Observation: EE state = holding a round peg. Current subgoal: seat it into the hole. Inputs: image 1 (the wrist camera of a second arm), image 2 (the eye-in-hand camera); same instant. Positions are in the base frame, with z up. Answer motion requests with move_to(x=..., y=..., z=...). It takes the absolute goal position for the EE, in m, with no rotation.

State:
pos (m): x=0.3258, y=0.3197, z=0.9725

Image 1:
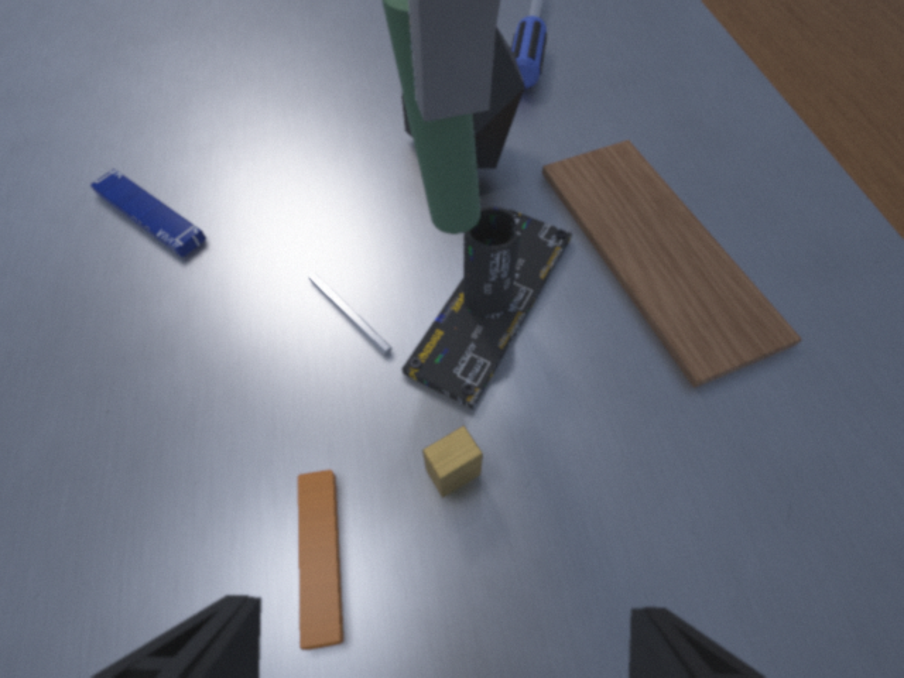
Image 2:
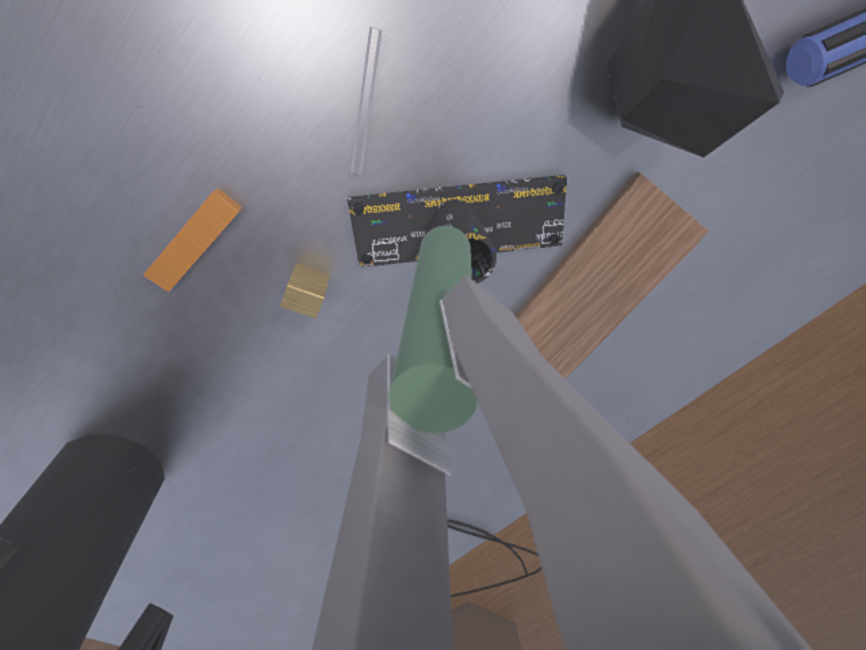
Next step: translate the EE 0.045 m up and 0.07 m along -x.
move_to(x=0.2558, y=0.3197, z=1.0175)
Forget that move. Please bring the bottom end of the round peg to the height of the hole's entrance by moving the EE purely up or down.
move_to(x=0.3258, y=0.3197, z=0.9584)
